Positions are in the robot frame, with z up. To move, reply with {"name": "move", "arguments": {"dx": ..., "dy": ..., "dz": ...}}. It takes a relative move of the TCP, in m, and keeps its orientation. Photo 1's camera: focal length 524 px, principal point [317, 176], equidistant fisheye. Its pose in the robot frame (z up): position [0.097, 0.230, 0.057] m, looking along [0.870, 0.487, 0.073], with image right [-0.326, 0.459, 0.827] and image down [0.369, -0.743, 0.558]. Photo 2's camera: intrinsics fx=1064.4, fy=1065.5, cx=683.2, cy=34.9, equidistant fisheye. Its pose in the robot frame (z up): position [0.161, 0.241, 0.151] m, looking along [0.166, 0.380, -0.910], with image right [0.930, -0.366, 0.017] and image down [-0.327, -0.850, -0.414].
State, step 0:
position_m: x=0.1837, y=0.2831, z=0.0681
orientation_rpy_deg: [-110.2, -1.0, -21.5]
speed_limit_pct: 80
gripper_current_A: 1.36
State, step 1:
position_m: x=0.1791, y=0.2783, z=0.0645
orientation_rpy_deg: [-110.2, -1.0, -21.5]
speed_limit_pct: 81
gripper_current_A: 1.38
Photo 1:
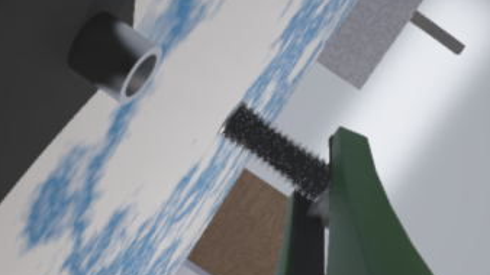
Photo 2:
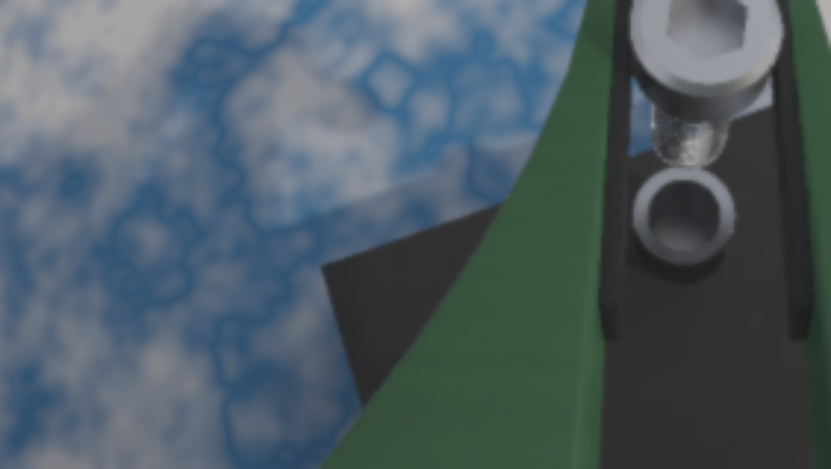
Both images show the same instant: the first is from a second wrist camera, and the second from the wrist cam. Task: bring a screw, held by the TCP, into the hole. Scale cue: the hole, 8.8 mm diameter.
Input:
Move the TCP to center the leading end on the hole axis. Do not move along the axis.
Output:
{"name": "move", "arguments": {"dx": -0.0016, "dy": -0.0039, "dz": 0.0000}}

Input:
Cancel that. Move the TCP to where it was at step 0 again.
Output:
{"name": "move", "arguments": {"dx": 0.0046, "dy": 0.0048, "dz": 0.0036}}
